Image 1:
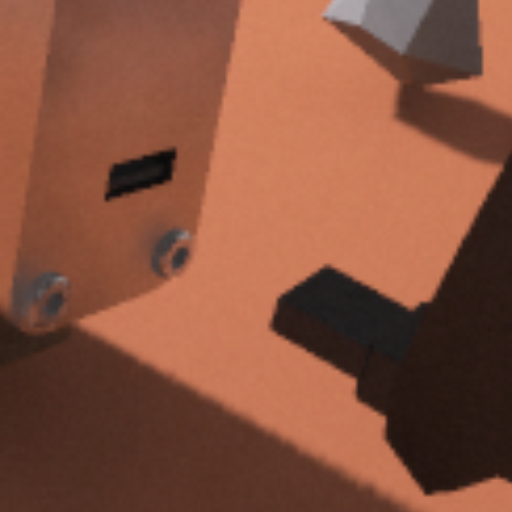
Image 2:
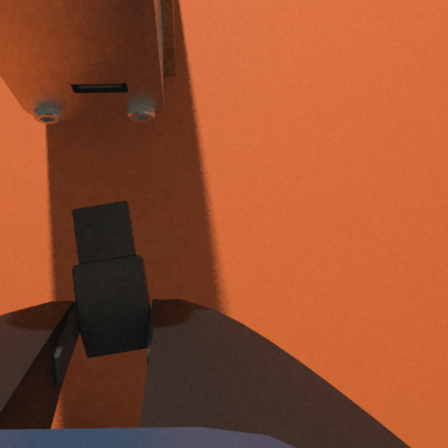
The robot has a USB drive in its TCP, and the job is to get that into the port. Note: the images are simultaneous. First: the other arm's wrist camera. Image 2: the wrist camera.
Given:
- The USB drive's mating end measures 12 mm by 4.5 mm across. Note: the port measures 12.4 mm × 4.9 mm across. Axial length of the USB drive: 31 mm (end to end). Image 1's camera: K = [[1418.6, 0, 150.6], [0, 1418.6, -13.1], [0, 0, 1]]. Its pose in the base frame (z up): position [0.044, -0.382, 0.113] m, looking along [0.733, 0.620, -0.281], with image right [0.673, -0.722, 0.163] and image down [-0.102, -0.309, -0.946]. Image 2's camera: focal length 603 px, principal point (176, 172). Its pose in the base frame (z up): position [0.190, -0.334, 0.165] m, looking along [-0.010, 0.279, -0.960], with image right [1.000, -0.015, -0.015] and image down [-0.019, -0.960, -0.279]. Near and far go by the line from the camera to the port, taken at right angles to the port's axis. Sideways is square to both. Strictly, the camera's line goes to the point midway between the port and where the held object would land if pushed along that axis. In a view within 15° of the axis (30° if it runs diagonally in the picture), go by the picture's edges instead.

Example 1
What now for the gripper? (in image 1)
Swing the USB drive's back end 10 degrees towards the camera, pivoting on its tip. Shift the USB drive 3.7 mm up in the image and 2.2 mm towards the camera. Then push it straight in.
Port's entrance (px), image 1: (141, 173)
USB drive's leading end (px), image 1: (298, 295)
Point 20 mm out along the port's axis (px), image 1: (264, 240)
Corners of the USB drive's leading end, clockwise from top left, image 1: (277, 296), (327, 262), (317, 295), (267, 329)
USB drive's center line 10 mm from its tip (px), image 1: (373, 337)
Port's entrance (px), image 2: (99, 88)
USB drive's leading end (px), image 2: (100, 206)
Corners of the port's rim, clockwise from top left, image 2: (70, 84), (126, 83), (128, 92), (74, 93)
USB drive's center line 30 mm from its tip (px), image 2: (119, 347)
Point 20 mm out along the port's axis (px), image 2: (98, 174)
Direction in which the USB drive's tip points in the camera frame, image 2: [-0.16, -0.97, 0.20]
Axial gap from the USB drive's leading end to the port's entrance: 26.0 mm
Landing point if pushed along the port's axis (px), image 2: (102, 96)
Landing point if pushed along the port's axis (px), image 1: (136, 204)
